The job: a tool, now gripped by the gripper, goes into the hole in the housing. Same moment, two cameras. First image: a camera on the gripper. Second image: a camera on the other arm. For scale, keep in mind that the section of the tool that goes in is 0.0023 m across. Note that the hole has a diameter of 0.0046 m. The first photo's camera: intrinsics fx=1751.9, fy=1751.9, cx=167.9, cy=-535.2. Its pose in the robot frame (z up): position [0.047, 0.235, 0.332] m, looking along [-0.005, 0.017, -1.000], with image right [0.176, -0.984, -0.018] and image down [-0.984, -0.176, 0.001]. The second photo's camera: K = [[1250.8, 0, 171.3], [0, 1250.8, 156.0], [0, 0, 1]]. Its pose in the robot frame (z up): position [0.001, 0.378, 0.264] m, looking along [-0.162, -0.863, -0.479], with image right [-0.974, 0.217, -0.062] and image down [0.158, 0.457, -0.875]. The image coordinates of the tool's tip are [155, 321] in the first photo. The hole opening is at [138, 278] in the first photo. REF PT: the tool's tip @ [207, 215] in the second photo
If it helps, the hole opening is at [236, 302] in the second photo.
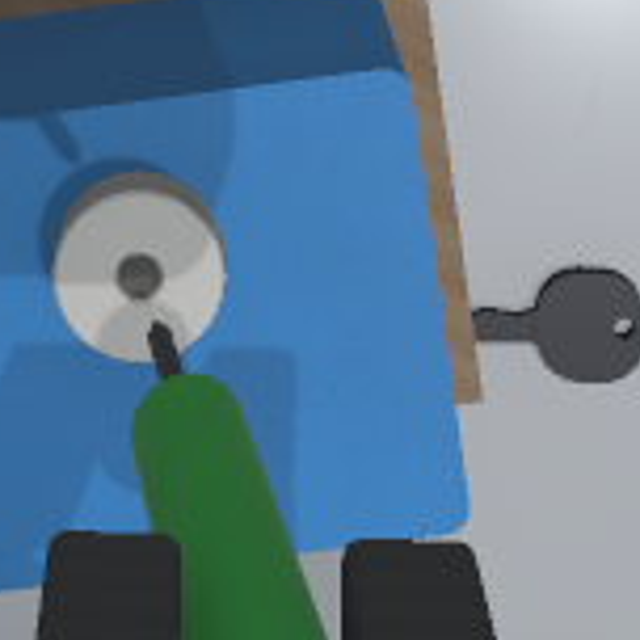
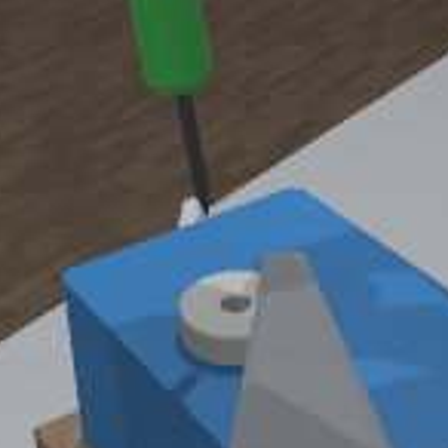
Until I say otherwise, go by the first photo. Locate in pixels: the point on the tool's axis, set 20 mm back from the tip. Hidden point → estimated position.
[184, 421]
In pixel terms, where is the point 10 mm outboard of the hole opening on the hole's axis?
[134, 326]
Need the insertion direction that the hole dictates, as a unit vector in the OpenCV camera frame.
[0.02, 0.00, 1.00]
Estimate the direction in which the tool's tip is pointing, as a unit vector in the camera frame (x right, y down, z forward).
[-0.13, 0.07, 0.99]
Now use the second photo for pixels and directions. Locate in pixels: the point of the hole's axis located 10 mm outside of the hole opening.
[233, 246]
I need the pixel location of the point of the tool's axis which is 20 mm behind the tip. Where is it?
[182, 89]
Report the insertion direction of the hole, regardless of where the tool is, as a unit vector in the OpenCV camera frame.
[0.06, 0.88, 0.48]
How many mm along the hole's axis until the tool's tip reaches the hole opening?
15.1 mm
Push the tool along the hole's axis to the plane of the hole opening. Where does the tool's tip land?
[212, 300]
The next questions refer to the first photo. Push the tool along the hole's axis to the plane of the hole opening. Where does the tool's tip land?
[159, 248]
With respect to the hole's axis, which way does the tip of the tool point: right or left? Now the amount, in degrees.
8.1 degrees left
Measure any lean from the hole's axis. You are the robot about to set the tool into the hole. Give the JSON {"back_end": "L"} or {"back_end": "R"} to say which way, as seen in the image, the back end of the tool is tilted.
{"back_end": "R"}
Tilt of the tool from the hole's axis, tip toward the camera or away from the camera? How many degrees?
4.9 degrees away
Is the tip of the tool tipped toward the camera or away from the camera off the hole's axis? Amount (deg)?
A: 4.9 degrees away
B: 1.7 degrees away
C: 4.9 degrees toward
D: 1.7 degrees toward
A
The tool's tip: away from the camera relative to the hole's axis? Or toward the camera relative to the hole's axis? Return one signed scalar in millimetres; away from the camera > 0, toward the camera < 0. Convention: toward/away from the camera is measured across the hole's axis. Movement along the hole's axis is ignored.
-3.2
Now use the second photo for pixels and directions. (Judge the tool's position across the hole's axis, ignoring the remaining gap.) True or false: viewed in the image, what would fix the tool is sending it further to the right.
True
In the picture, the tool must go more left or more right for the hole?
More right
